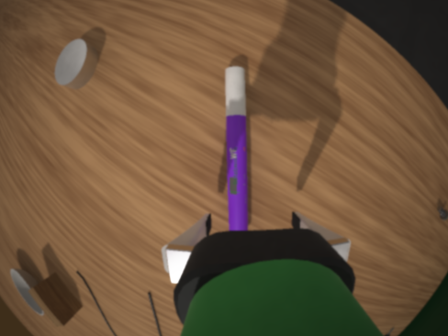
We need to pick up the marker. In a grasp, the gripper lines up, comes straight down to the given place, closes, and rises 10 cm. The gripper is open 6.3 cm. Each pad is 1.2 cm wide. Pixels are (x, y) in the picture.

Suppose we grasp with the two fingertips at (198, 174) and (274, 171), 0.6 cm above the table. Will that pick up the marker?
Yes.
